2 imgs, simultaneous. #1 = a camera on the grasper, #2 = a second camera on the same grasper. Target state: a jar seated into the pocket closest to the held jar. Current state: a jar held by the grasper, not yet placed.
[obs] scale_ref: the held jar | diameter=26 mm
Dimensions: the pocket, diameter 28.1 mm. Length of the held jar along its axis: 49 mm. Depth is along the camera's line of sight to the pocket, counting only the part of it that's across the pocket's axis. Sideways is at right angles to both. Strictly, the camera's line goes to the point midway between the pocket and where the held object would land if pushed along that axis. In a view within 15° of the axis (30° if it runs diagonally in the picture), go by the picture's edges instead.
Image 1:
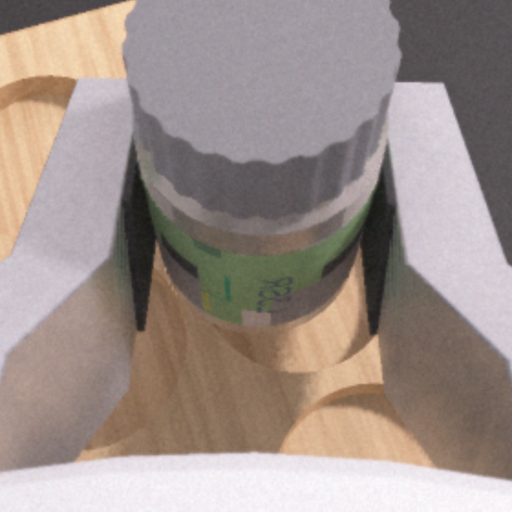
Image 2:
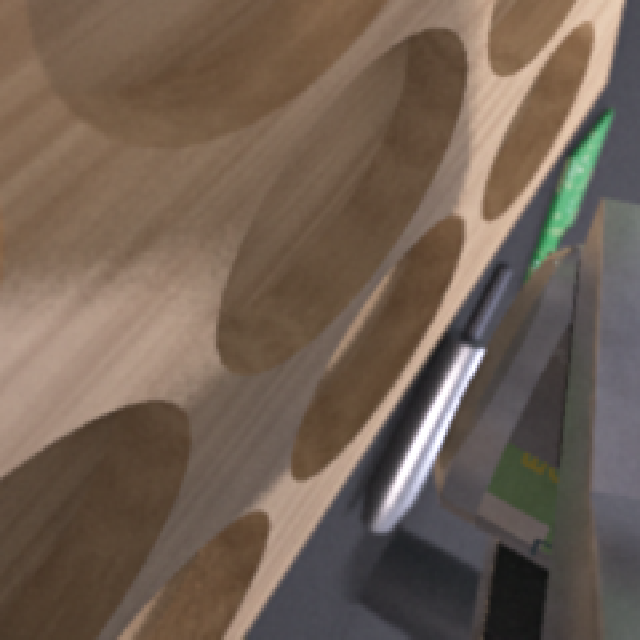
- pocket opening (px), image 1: (296, 273)
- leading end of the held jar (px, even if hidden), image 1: (258, 241)
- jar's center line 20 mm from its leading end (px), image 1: (259, 178)
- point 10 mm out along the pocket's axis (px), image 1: (299, 248)
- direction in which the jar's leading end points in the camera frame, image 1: [0.00, 0.52, 0.85]
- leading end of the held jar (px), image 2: (499, 357)
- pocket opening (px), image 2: (388, 340)
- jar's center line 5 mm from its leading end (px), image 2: (544, 382)
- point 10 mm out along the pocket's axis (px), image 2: (472, 386)
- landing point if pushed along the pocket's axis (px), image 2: (398, 302)
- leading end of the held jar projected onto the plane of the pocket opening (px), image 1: (257, 270)

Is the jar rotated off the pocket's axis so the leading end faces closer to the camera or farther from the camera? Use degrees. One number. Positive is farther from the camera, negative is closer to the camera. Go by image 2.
0

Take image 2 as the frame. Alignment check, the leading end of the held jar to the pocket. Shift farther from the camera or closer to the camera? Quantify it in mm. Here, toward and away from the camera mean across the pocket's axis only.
4.4 mm farther

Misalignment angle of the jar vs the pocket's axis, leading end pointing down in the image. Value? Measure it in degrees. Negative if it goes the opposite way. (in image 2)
0

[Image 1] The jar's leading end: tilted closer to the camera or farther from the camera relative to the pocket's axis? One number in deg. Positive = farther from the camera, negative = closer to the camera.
0
